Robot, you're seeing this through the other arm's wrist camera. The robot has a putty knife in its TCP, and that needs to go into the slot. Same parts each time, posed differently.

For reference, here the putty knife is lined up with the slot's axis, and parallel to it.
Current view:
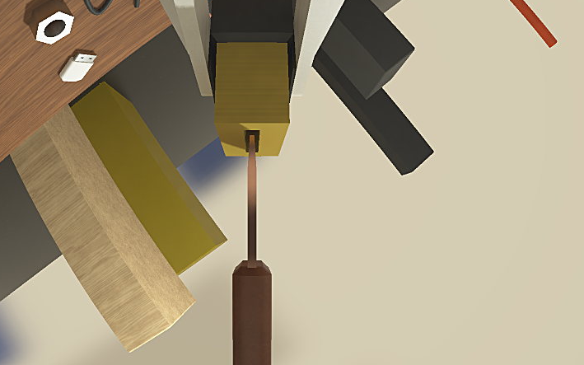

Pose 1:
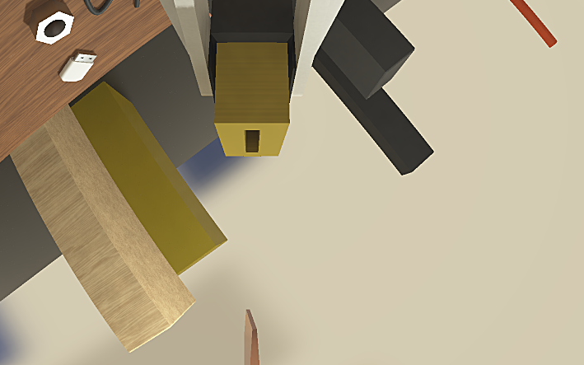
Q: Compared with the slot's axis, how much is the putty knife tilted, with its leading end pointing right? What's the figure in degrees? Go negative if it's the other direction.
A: 0
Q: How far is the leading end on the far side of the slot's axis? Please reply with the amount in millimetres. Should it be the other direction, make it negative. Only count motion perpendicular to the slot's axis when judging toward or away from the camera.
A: -2.2
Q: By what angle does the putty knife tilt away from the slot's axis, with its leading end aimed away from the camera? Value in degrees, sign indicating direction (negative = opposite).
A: 0
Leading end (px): (250, 318)
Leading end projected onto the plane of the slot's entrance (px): (250, 140)
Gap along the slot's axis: 46.2 mm

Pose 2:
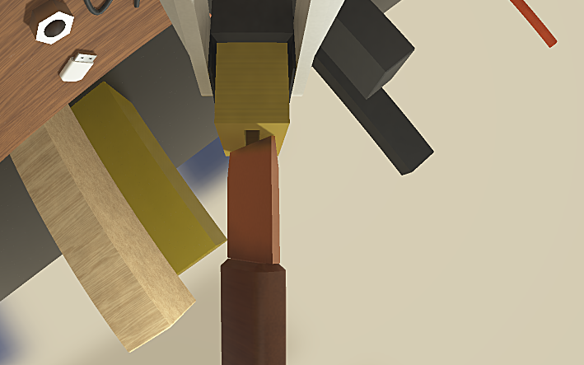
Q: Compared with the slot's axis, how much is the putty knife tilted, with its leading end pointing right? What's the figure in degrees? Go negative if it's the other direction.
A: 0
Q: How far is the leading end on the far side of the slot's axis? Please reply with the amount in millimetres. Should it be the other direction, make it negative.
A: 1.9
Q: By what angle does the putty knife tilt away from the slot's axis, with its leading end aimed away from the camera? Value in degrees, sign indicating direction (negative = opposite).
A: 0
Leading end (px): (250, 144)
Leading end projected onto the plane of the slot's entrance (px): (250, 144)
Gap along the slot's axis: 0.2 mm

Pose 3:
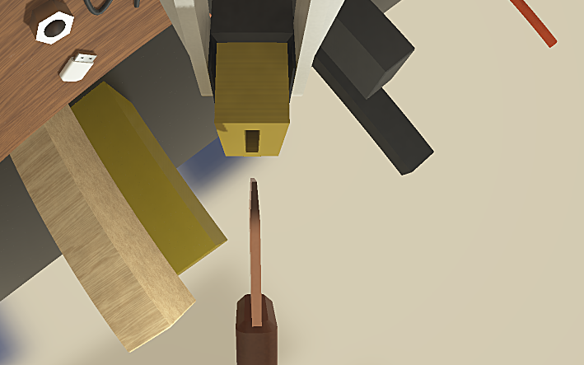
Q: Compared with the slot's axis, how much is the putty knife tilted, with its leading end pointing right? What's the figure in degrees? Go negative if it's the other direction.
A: -1
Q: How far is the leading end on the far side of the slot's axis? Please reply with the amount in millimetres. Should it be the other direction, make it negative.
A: -11.8
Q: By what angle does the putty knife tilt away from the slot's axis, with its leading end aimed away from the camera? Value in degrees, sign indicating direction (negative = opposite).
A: -9
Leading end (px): (253, 179)
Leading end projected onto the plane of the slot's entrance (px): (253, 132)
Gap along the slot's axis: 11.4 mm

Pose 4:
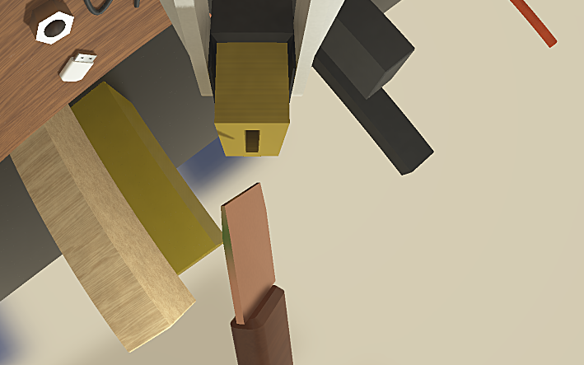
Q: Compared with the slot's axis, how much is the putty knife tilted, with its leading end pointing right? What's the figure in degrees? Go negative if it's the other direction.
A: -8
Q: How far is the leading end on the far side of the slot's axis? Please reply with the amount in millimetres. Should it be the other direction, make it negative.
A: -2.4
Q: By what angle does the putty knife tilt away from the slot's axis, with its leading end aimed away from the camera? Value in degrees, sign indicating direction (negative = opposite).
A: -18
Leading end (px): (242, 193)
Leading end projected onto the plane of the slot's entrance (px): (242, 140)
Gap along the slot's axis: 13.7 mm

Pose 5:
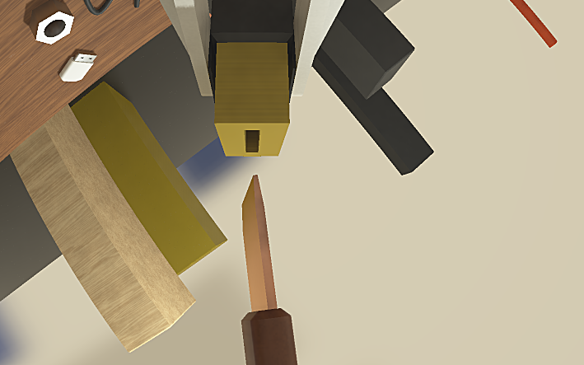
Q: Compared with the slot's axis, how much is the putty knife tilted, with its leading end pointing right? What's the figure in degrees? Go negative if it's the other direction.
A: -6
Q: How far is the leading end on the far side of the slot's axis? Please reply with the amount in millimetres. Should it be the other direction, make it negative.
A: -0.1
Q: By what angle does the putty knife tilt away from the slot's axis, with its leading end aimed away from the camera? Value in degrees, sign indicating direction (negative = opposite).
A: 12
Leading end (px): (248, 191)
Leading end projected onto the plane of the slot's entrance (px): (248, 142)
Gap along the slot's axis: 13.0 mm

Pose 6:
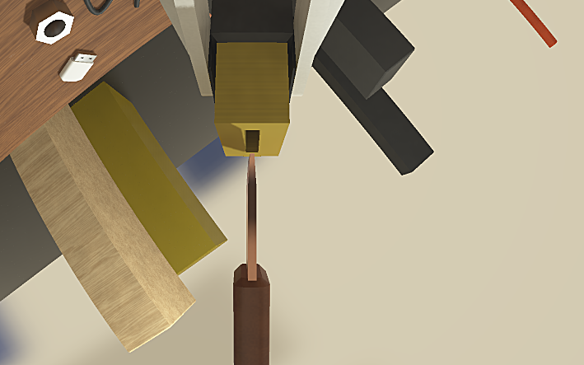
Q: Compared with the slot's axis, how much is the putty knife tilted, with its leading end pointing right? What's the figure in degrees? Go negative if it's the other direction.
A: 0
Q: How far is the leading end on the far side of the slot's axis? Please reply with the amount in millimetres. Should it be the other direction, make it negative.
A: 3.0
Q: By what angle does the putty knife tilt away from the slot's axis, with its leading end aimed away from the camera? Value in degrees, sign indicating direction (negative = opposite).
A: -6
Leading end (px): (250, 157)
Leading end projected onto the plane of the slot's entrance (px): (250, 145)
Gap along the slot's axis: 3.4 mm
